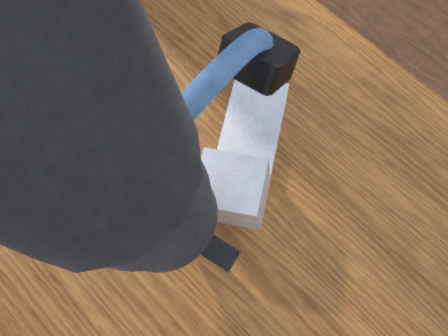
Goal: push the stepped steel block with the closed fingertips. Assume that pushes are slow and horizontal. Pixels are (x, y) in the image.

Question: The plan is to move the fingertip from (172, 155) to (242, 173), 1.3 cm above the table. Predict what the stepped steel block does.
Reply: It slides along with almost no turn.
